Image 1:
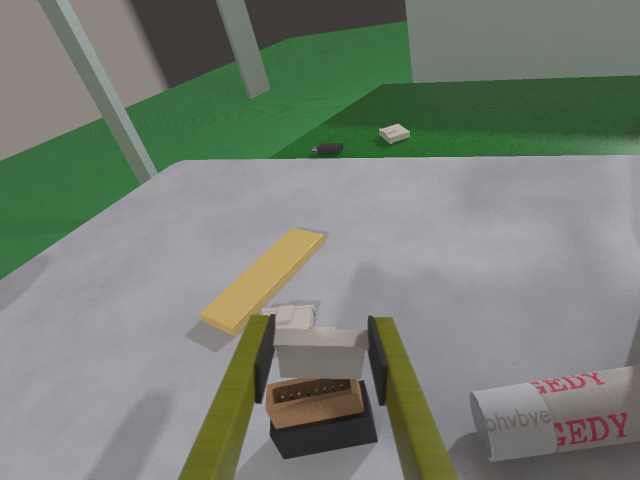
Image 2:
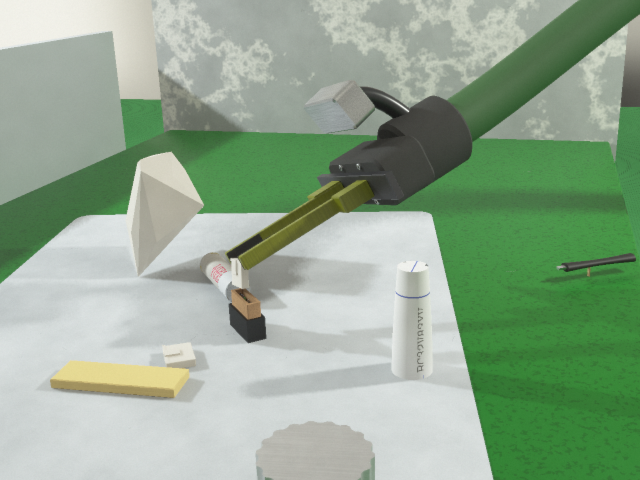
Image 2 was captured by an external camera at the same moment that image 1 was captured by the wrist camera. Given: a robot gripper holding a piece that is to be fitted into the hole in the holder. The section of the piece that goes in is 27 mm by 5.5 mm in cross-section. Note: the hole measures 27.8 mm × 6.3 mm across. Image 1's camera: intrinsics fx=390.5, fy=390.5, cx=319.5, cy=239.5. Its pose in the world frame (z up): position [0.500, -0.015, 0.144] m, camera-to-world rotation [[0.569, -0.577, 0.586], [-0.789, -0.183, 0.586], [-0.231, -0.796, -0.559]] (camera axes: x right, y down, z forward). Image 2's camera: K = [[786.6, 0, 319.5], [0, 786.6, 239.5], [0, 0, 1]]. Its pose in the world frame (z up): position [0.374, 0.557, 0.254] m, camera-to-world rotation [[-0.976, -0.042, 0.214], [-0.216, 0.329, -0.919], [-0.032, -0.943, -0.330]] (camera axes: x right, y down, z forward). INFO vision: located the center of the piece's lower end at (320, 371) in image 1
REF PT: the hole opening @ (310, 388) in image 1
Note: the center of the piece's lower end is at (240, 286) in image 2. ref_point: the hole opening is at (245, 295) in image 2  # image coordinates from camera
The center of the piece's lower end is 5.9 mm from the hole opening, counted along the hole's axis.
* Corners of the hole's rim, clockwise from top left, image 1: (272, 388), (349, 372), (351, 388), (271, 404)
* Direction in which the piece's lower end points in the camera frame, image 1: [-0.01, 0.75, 0.66]
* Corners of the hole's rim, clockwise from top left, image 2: (234, 290), (242, 288), (256, 301), (248, 303)
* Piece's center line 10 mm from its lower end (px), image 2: (239, 272)
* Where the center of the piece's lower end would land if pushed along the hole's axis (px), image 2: (240, 293)
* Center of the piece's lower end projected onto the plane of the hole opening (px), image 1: (324, 381)
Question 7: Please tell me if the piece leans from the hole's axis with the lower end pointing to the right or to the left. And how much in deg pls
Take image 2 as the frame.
2 degrees left
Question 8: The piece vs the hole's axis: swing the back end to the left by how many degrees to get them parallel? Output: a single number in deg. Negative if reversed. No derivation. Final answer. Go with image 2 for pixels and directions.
2
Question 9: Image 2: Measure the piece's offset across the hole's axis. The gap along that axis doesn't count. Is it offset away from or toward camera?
Away
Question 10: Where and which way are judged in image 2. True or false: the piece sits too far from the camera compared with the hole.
True
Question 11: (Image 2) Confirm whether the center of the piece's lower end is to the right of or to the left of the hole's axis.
Left
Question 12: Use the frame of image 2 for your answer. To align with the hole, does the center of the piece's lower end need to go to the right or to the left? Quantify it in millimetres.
3 mm right
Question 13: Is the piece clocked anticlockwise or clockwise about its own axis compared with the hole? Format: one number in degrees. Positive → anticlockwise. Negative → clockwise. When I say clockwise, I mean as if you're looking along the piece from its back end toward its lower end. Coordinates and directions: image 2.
-5
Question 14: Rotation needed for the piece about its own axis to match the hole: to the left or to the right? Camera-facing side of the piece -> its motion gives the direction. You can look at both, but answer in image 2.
Right
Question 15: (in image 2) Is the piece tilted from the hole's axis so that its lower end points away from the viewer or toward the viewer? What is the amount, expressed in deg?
15 degrees toward
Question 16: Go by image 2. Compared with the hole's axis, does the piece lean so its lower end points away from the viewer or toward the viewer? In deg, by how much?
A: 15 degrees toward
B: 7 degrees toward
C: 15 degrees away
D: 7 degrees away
A
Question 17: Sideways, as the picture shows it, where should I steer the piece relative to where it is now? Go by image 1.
Further left
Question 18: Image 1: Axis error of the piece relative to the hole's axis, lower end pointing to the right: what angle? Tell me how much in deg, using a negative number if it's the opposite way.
-11
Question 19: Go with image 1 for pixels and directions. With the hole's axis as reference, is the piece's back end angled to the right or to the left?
Right
